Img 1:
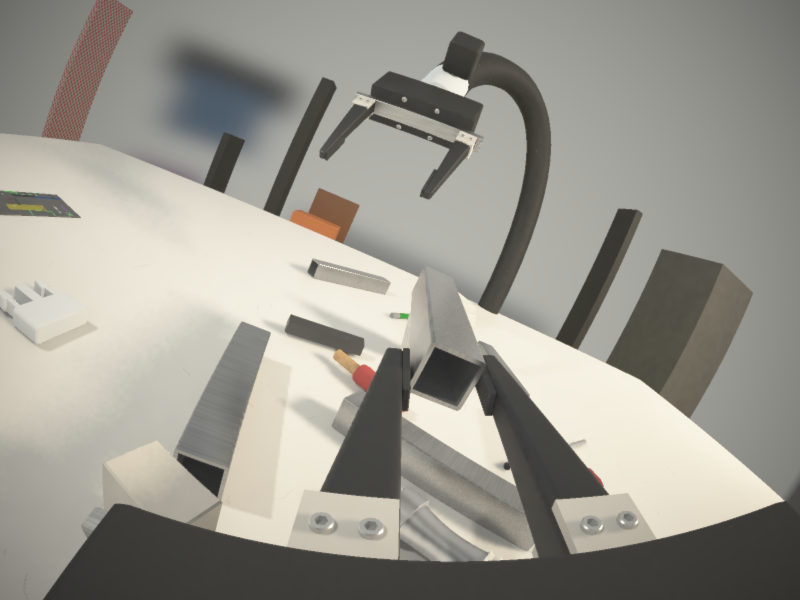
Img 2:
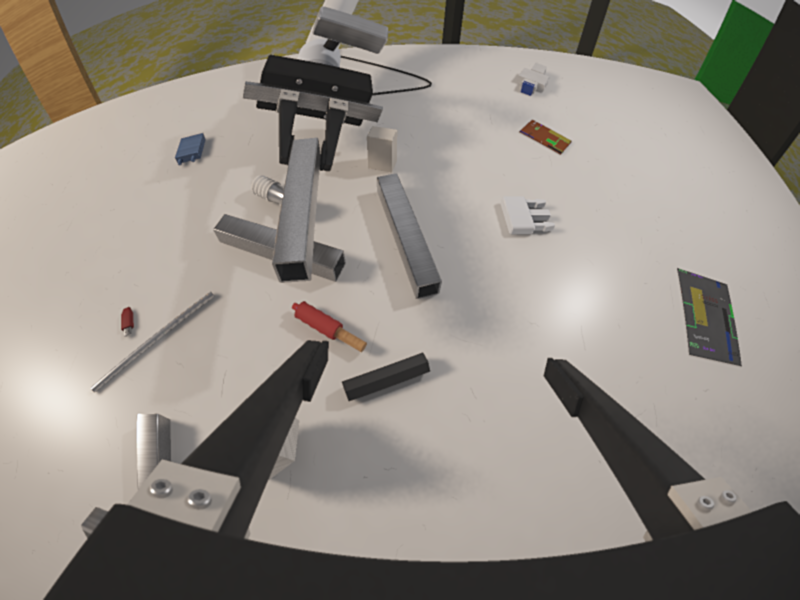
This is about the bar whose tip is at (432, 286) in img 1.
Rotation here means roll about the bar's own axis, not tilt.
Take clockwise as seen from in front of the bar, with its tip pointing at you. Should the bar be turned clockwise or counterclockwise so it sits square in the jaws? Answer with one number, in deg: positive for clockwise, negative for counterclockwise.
+19
